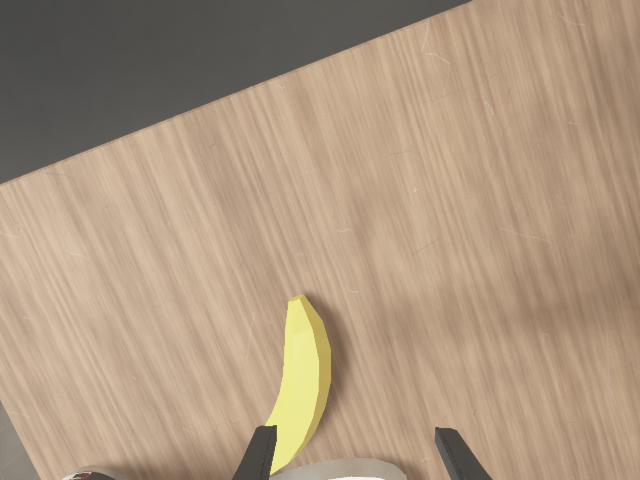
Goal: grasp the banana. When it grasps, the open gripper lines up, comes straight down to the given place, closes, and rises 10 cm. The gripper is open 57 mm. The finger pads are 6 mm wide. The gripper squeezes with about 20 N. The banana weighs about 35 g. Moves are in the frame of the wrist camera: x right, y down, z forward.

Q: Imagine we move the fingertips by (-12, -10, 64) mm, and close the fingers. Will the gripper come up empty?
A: No
